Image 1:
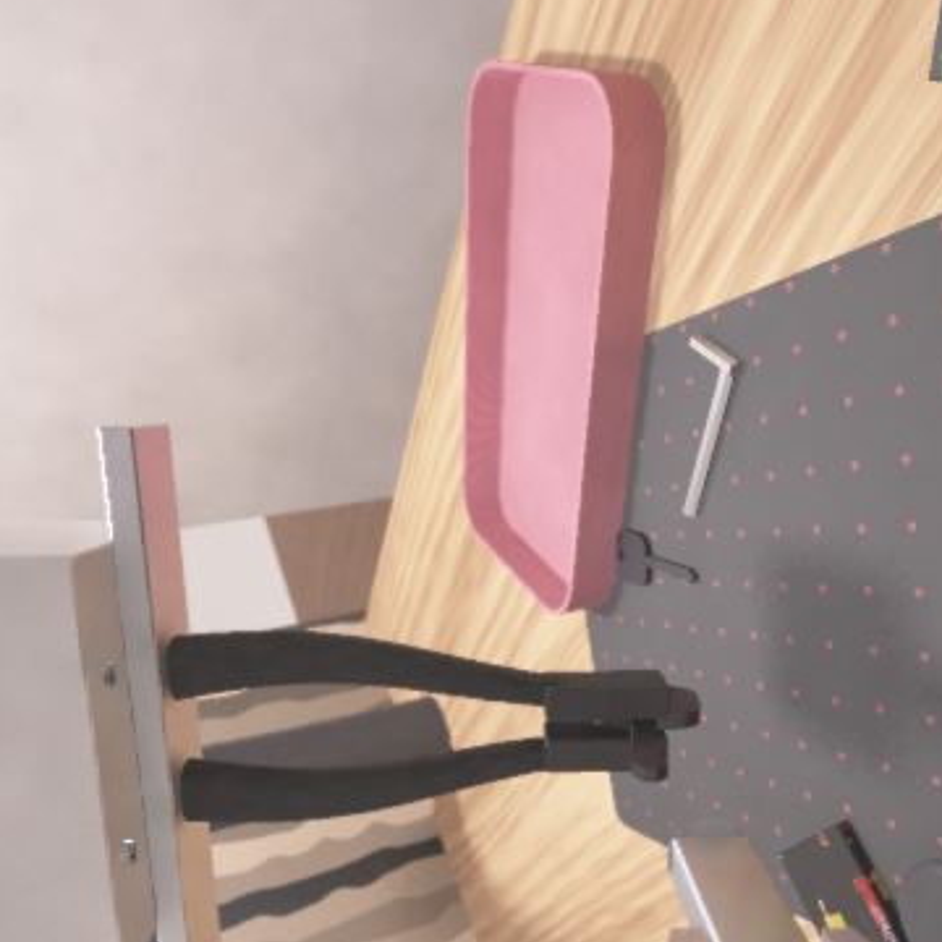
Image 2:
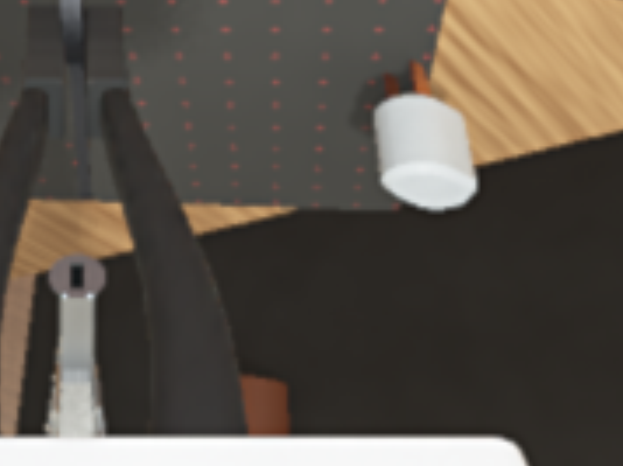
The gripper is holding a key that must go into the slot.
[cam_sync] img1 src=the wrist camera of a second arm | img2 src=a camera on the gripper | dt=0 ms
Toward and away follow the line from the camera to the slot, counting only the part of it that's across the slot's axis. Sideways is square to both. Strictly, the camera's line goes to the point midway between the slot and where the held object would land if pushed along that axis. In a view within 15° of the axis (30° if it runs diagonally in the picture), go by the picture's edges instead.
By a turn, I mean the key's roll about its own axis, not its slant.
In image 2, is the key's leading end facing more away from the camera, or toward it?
away
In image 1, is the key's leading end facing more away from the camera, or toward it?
toward
